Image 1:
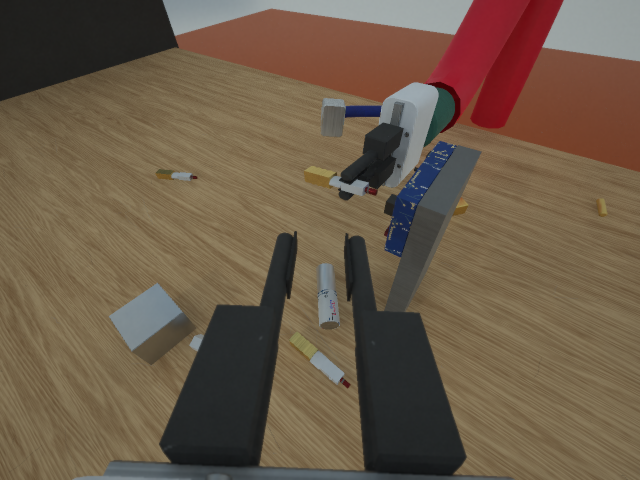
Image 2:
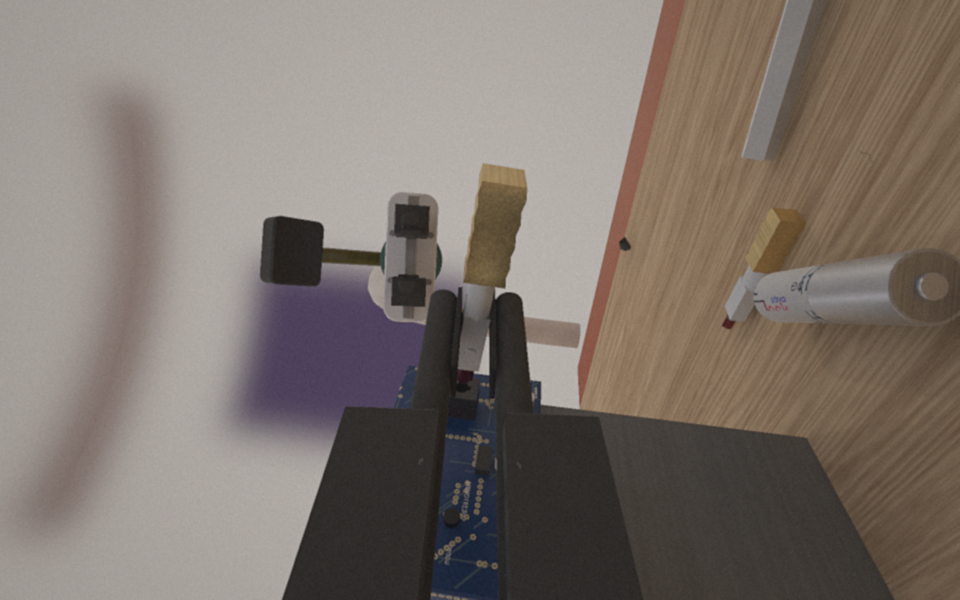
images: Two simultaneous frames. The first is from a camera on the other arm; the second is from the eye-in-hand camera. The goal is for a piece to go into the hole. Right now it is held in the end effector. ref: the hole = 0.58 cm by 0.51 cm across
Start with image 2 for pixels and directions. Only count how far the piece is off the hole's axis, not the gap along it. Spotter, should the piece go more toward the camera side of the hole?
No
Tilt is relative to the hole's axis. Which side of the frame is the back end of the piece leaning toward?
Right
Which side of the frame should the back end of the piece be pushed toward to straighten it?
Left
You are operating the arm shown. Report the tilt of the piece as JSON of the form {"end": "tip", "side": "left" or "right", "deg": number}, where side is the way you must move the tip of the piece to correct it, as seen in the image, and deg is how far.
{"end": "tip", "side": "right", "deg": 7}
